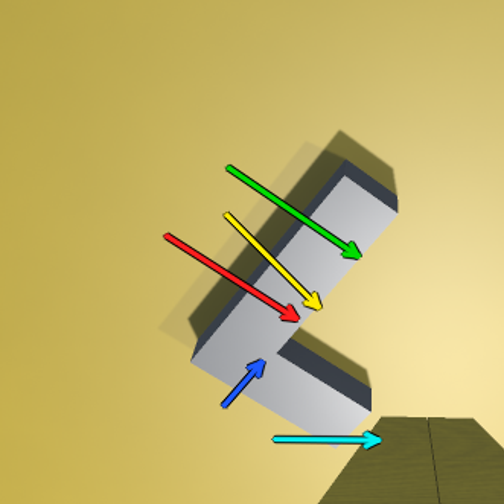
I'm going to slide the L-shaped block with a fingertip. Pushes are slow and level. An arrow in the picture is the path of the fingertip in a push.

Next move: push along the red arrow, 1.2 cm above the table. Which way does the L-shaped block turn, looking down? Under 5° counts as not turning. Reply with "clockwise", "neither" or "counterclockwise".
neither
